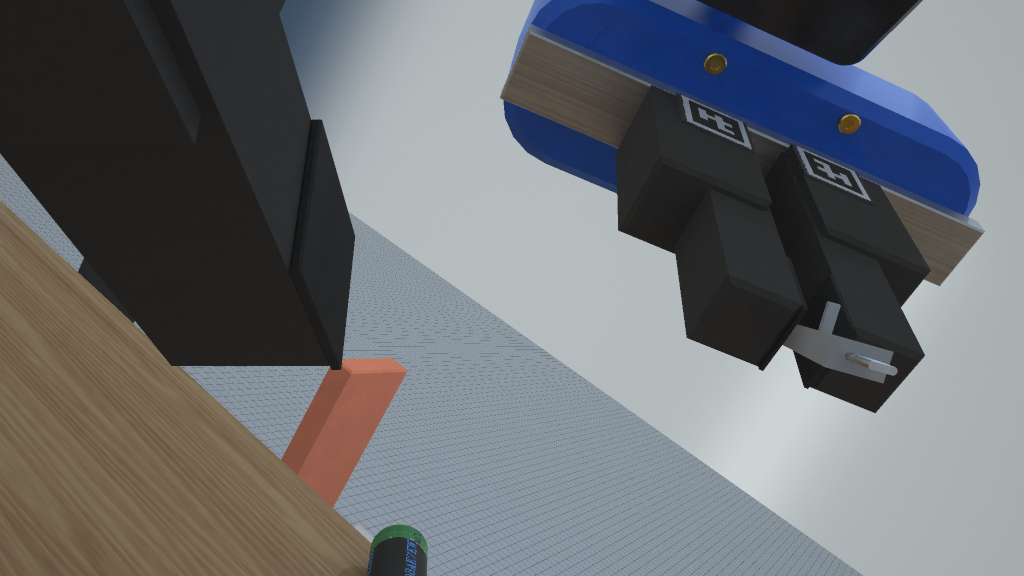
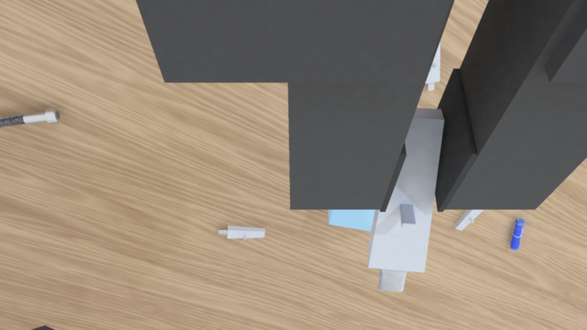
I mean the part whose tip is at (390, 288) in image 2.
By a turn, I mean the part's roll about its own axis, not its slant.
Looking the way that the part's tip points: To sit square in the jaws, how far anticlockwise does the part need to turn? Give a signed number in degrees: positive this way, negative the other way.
6
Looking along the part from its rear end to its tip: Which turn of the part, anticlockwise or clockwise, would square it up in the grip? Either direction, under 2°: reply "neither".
Anticlockwise
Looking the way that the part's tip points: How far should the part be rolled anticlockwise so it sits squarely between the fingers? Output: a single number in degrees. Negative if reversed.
6
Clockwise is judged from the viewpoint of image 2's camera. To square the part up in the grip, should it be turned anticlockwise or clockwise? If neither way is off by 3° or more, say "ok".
Anticlockwise
